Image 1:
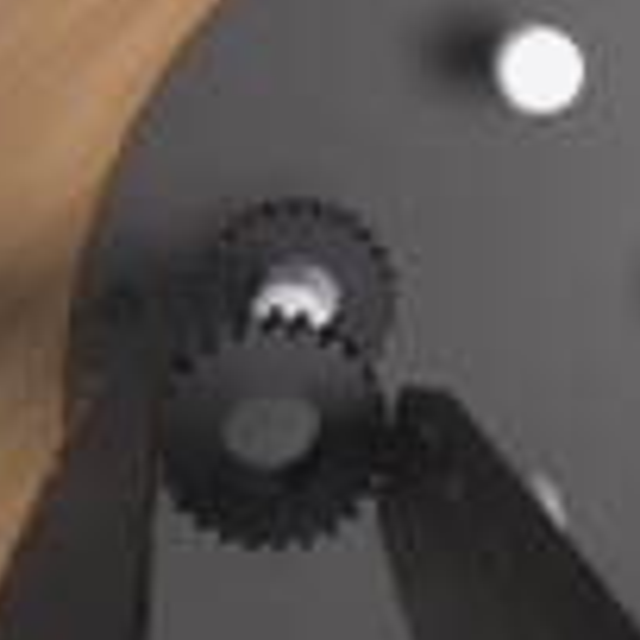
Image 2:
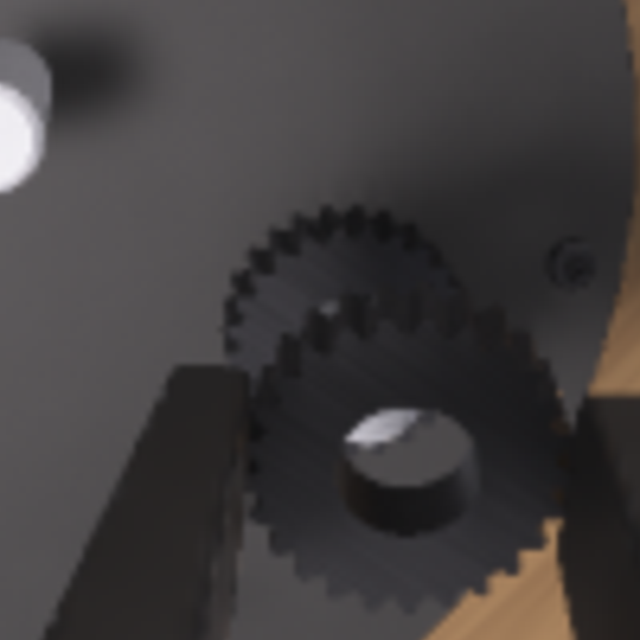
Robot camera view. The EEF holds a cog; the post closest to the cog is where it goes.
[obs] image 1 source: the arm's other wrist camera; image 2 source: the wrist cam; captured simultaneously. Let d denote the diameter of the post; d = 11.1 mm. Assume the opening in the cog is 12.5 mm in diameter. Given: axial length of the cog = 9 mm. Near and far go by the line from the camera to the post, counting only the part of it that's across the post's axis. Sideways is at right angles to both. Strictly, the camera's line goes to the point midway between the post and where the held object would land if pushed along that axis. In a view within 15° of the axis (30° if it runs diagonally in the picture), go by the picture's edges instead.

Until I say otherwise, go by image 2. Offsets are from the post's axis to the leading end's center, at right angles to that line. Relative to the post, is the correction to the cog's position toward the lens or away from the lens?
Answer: Away from the lens

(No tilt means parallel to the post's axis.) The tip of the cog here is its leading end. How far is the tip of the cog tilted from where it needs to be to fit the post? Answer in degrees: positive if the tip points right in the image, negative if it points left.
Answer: +9°
